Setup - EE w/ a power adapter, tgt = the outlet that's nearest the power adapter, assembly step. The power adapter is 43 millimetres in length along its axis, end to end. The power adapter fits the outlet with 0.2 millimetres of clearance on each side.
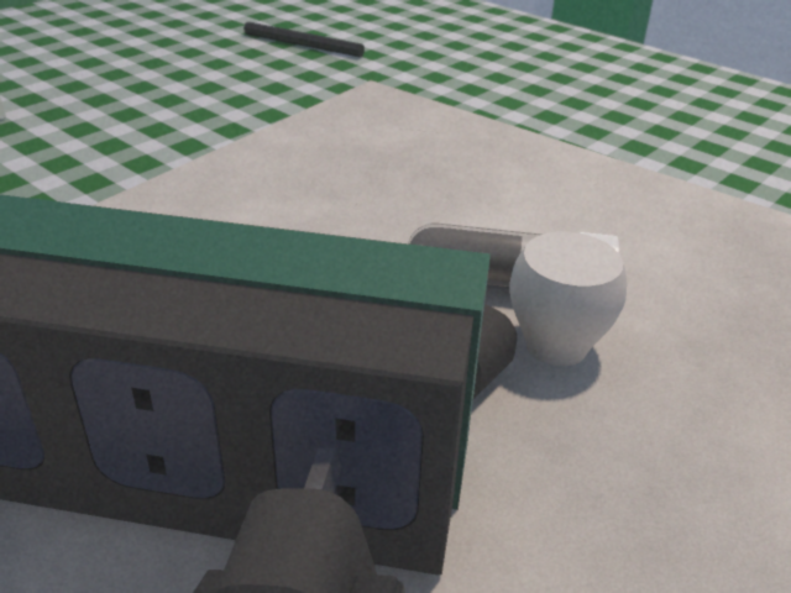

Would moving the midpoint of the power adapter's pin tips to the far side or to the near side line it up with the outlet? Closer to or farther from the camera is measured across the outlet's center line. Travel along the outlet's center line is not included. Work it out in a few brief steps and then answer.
Leading end at (342, 489), outlet at (345, 464)
Gap along the axis ≈ 3.7 mm
Pushed straight in, it lands at (345, 477)
Its miss has a component of 13.0 px to the far side
Scale that way ≈ 2.84 px/mm
Offset = 13.0 / 2.84 = 4.6 mm
Answer: Near side

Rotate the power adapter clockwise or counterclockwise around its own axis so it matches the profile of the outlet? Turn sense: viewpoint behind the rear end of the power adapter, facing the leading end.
Clockwise

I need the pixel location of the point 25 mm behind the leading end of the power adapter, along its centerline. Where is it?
(314, 583)

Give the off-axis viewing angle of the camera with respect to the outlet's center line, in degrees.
49°

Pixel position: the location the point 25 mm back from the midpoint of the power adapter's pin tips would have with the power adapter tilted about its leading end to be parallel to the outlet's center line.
(314, 583)
